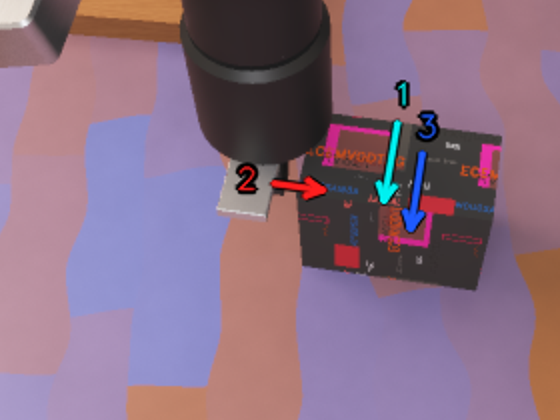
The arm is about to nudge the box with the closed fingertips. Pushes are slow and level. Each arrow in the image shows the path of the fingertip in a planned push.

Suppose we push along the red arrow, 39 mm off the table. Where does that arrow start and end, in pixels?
From (274, 183) to (322, 190)

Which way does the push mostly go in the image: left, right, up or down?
right

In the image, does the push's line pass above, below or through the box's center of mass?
Through it

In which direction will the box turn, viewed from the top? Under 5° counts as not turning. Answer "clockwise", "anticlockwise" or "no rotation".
no rotation
